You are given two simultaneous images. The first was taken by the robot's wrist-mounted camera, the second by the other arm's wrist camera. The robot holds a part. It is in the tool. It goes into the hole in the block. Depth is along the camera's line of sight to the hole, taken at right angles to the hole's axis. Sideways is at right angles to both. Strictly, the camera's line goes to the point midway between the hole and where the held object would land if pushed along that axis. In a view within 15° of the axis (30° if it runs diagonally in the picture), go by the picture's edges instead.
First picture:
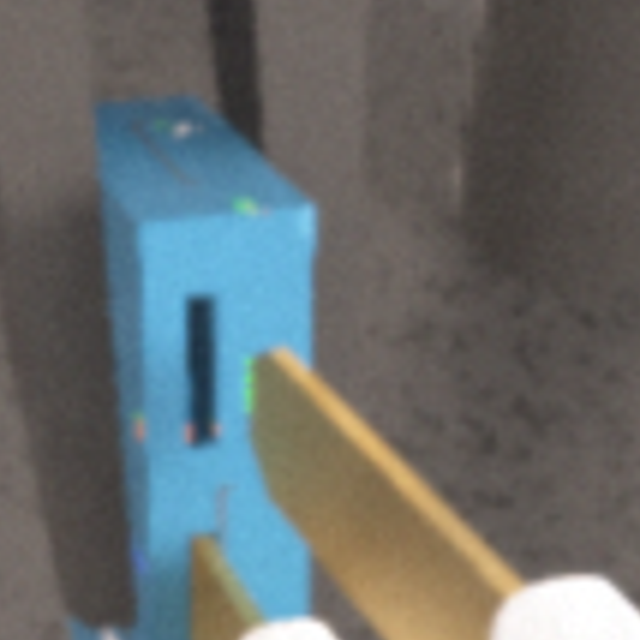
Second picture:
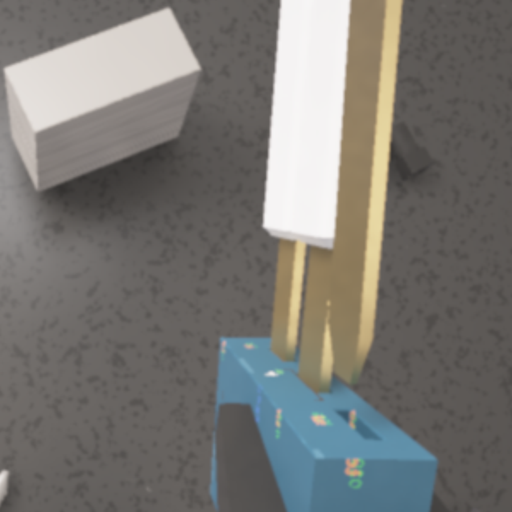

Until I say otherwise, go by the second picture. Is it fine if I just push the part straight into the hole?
Not yet. Tilt the part's tail end 2 deg to the right, pivoting on its tip. Shift the part 2.8 mm to the right and 1.3 mm further from the camera. Then guide it straight in.
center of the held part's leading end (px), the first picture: (251, 395)
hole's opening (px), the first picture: (201, 374)
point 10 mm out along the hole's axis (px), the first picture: (227, 408)
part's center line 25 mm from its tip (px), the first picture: (338, 491)
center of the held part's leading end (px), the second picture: (344, 378)
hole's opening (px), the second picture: (357, 422)
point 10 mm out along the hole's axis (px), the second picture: (364, 364)
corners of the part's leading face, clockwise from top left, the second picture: (334, 372), (340, 372), (356, 384), (350, 384)
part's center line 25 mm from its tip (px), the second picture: (356, 221)
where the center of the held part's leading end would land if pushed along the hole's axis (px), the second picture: (339, 422)
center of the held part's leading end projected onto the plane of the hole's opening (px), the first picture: (230, 369)
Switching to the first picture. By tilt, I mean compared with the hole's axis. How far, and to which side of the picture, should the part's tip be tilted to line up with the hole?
2° to the right
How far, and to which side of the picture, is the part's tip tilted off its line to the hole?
2° to the left
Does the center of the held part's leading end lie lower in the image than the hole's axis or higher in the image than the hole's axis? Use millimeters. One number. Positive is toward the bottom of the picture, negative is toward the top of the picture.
-0.3
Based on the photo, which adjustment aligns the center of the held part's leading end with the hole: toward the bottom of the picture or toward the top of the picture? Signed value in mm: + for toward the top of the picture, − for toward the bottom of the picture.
-0.3
